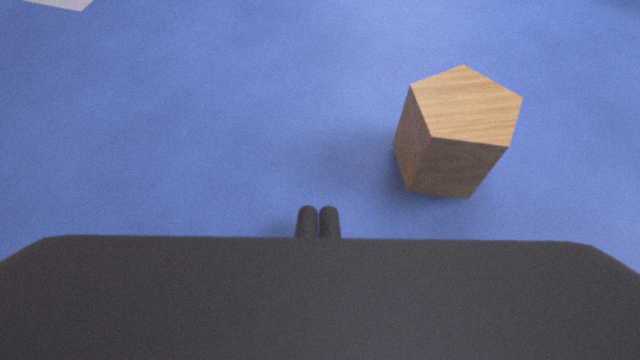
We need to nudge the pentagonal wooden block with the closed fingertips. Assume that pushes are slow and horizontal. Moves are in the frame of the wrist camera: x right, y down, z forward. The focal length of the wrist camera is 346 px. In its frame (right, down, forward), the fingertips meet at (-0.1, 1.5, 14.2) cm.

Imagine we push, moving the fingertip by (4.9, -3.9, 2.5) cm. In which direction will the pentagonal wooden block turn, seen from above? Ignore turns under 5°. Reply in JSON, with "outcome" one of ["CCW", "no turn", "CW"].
{"outcome": "CW"}
